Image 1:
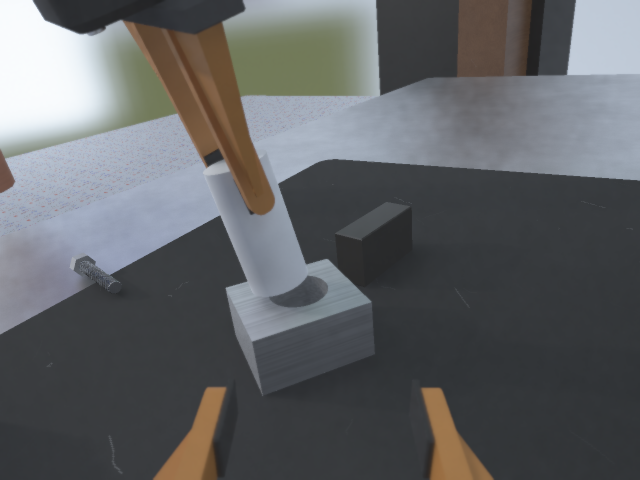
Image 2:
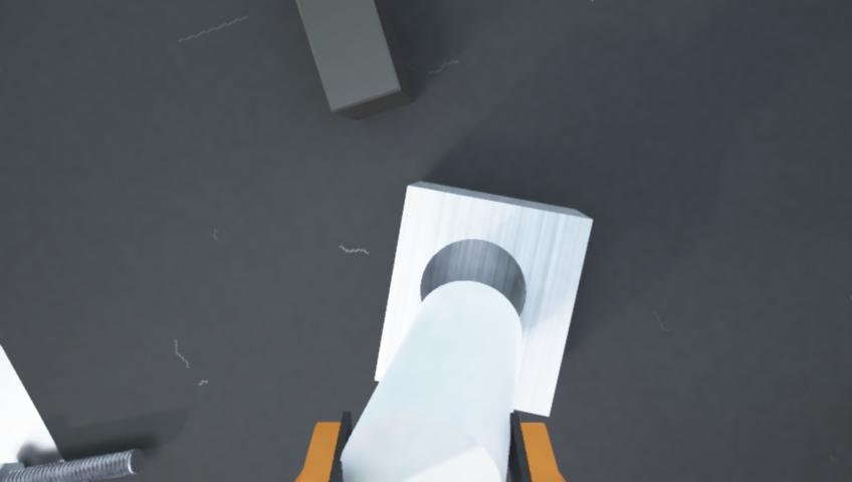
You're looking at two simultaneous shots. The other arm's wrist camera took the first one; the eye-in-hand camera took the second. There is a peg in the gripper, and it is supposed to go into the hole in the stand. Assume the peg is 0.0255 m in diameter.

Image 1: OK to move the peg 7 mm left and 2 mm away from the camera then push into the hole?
No. That move goes the wrong way. Swing the peg's back end 11° right, pivoting on its leading end. Move the peg 7 mm right and 2 mm away from the camera. Then guide it straight in.
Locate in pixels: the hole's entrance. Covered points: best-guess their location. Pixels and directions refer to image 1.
[298, 290]
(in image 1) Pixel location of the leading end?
[279, 279]
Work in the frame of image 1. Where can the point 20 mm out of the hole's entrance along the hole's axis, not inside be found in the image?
[292, 250]
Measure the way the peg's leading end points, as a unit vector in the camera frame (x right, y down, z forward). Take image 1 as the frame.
[0.28, 0.87, 0.41]
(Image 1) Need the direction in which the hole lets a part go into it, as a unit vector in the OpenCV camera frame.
[0.10, 0.90, 0.42]
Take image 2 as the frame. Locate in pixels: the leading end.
[467, 330]
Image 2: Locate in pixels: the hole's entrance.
[472, 291]
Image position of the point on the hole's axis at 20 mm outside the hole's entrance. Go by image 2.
[470, 312]
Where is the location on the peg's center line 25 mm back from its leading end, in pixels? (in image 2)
[450, 386]
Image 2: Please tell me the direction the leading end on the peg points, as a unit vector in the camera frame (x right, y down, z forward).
[0.20, -0.29, 0.93]
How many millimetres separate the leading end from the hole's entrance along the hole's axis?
8 mm
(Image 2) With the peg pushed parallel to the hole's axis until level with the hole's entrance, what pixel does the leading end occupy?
[468, 321]
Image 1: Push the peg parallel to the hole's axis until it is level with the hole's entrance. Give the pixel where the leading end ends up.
[282, 296]
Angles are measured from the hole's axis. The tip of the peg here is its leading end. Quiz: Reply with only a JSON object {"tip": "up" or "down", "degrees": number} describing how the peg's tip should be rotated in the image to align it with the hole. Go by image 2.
{"tip": "down", "degrees": 9}
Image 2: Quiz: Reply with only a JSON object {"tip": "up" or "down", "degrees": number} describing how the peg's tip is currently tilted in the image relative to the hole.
{"tip": "up", "degrees": 9}
